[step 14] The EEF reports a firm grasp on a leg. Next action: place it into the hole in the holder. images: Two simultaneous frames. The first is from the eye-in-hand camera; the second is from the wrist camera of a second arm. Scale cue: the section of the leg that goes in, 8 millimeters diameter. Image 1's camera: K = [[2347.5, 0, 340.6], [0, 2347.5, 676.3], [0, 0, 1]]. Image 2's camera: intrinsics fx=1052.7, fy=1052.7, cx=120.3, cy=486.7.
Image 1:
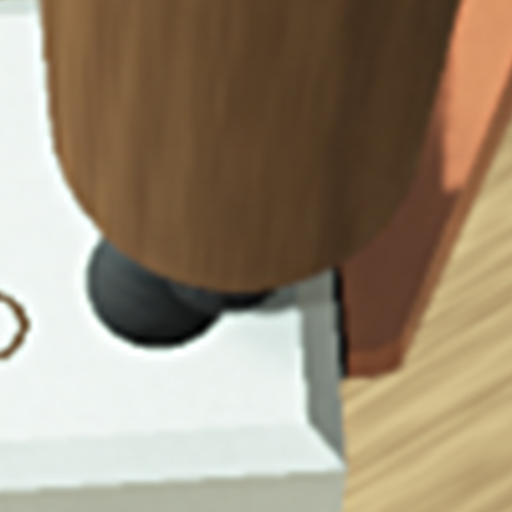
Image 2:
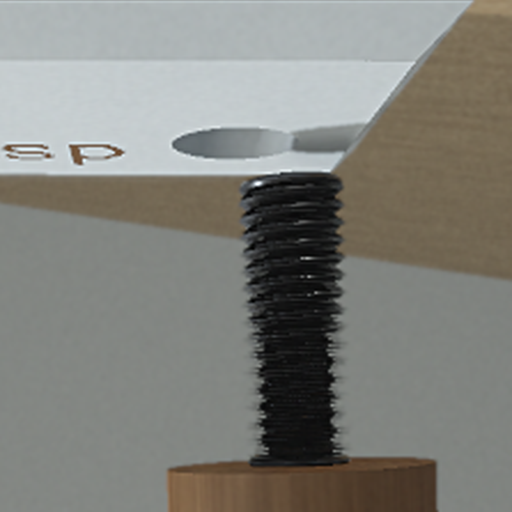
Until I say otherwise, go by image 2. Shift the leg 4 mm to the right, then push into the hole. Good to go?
No. That move goes the wrong way. Tilt the leg's tail end 3° to the left, pivoting on its leading end. Move the leg 4 mm to the left. Then push it straight in.
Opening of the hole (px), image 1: (159,279)
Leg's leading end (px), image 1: (224,258)
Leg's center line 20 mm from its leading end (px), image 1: (236,121)
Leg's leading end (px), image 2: (290,182)
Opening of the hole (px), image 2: (235,144)
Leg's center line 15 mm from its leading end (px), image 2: (296,383)
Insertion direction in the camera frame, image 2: [0.01, -1.00, -0.07]
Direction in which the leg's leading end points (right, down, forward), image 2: [-0.04, -1.00, -0.07]
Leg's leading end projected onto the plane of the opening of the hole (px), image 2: (291,144)
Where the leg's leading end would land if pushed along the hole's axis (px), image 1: (224,274)
